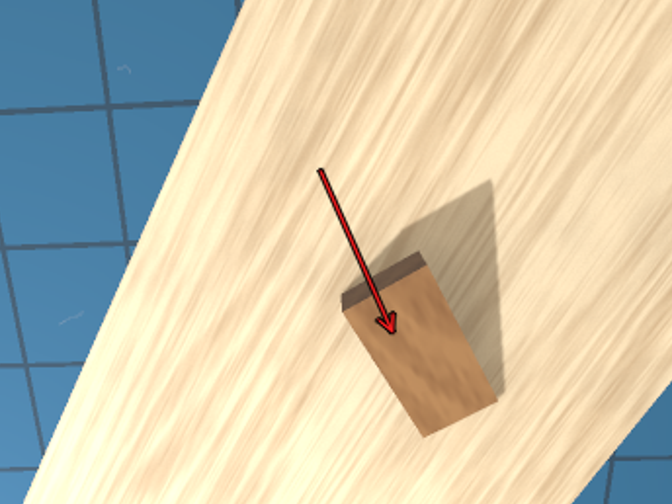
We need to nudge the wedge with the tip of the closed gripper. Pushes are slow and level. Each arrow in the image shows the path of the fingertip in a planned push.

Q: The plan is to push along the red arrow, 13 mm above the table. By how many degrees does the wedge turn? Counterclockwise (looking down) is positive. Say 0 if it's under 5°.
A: 7
